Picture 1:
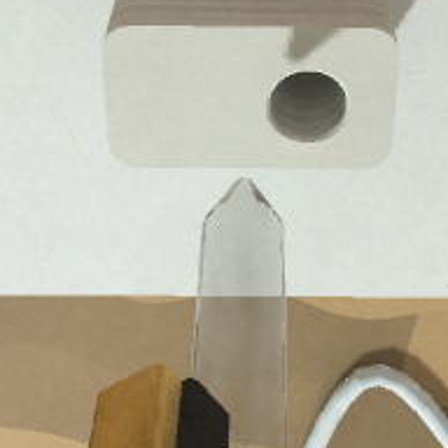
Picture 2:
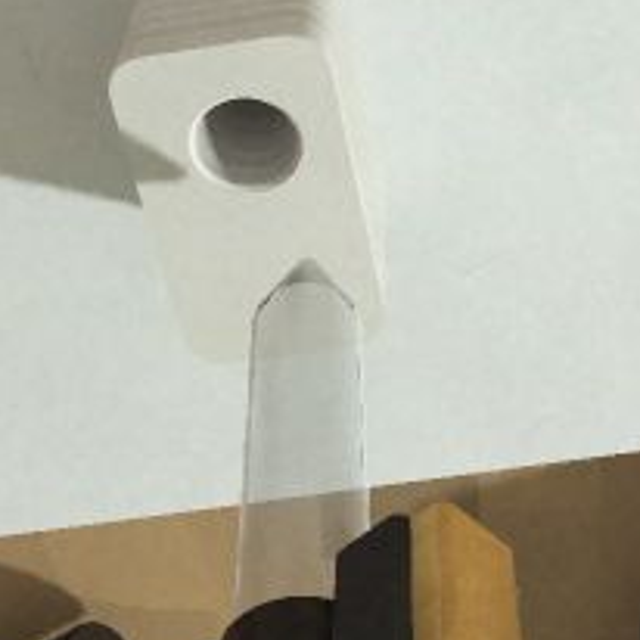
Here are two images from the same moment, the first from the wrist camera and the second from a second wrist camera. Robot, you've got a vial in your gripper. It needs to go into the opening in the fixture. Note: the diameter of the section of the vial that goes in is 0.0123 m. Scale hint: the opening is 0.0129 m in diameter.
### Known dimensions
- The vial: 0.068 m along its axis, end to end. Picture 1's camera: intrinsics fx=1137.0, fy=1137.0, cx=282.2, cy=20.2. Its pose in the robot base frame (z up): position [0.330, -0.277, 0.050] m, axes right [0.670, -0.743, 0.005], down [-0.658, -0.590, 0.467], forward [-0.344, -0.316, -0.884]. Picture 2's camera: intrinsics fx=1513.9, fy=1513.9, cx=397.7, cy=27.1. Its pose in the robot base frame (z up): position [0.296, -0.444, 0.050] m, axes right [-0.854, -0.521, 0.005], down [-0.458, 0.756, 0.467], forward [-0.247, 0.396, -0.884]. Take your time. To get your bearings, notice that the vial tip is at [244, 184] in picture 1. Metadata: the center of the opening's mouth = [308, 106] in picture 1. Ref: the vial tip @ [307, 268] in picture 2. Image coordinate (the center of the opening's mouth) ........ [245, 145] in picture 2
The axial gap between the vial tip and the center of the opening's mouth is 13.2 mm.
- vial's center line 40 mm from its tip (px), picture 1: [238, 382]
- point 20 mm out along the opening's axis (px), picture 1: [311, 177]
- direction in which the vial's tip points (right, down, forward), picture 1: [-0.01, -0.50, 0.86]
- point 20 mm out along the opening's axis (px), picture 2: [230, 240]
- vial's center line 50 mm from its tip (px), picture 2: [303, 599]
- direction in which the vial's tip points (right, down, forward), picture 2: [-0.05, -0.45, 0.89]
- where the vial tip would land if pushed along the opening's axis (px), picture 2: [312, 205]
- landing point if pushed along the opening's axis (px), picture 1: [246, 138]

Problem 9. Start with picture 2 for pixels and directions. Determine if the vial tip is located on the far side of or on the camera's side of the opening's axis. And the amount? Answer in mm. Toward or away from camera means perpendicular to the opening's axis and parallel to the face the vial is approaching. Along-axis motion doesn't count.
far side, 8 mm

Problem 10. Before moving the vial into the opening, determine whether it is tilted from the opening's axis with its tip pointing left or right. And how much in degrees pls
left, 2°

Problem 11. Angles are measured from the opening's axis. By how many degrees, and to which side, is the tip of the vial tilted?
2° to the left

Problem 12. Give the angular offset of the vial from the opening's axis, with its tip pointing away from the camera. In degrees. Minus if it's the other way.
1

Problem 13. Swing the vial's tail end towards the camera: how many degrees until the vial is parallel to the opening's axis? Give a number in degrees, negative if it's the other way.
-1

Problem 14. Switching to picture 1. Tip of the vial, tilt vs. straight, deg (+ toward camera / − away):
2°

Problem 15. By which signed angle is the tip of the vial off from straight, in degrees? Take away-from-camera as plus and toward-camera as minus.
-2°
